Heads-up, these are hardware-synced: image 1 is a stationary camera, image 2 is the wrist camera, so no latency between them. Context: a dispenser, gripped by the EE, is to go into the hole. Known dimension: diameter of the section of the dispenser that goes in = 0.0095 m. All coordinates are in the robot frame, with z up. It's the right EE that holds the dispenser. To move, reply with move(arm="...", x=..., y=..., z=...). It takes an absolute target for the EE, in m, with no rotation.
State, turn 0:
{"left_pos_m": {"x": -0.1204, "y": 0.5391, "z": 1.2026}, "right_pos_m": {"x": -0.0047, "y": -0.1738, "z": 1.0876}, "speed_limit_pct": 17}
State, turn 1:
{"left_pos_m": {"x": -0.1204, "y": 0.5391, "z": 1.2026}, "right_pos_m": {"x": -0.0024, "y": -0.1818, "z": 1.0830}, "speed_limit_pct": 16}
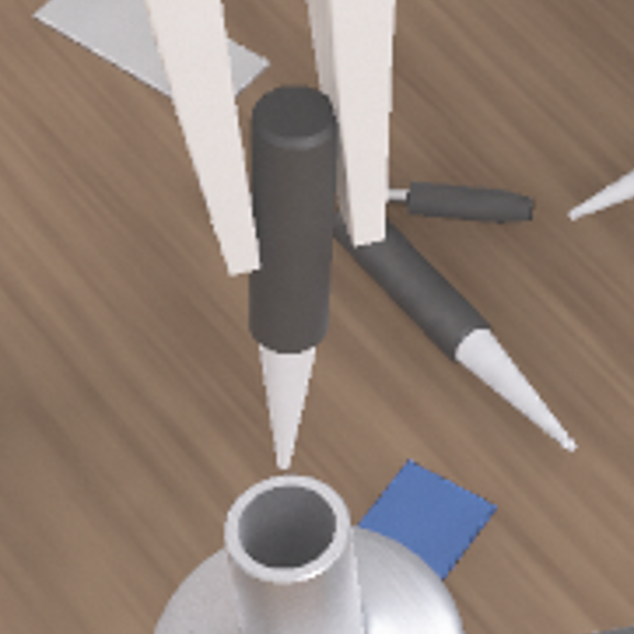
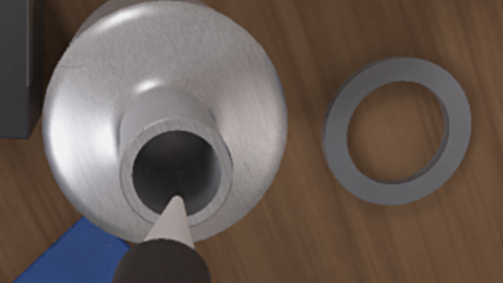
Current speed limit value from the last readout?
16%

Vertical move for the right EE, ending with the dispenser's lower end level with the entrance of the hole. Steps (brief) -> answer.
Now at {"x": -0.0024, "y": -0.1818, "z": 1.0830}
Move by {"x": 0.0000, "y": 0.0000, "z": -0.0183}
x: -0.0024 + 0.0000 = -0.0024
y: -0.1818 + 0.0000 = -0.1818
z: 1.0830 - 0.0183 = 1.0647
Final answer: move(arm="right", x=-0.0024, y=-0.1818, z=1.0647)
